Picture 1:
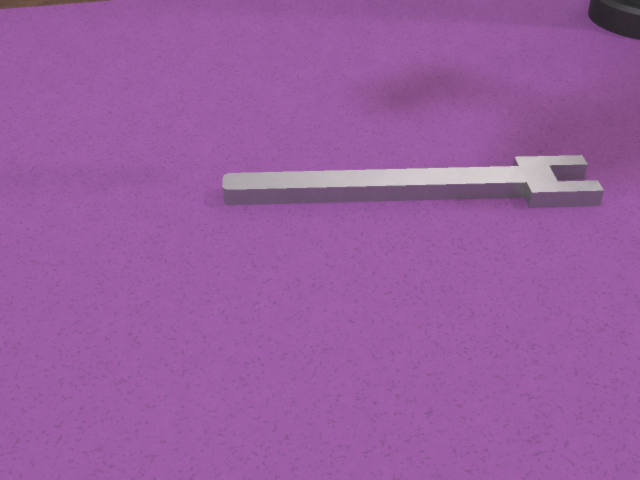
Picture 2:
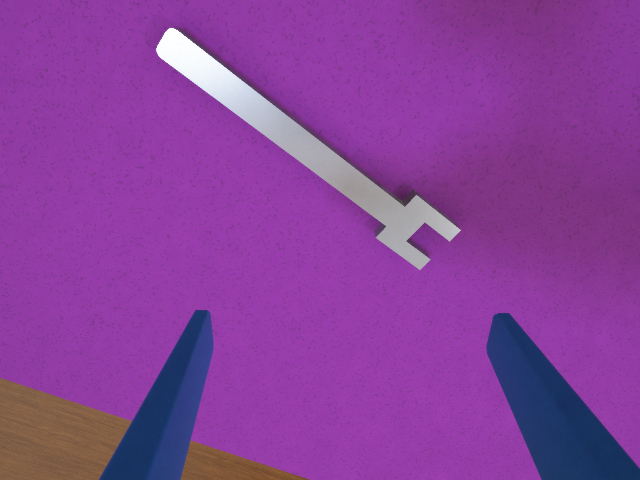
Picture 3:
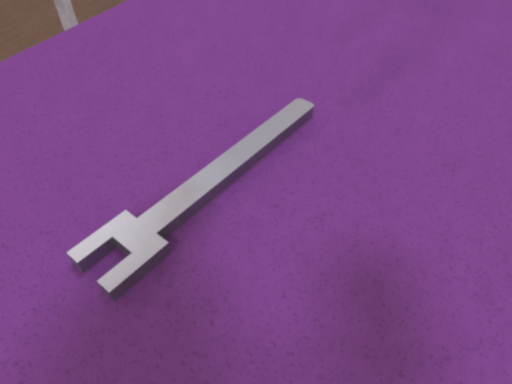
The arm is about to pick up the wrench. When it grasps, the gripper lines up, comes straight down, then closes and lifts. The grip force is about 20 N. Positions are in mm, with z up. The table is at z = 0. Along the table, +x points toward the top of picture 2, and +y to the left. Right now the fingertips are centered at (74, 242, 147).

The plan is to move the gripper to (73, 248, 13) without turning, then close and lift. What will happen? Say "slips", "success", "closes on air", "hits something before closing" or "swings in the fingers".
closes on air

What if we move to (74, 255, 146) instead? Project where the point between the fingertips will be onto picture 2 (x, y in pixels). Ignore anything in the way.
(303, 328)

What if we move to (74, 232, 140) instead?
(385, 313)
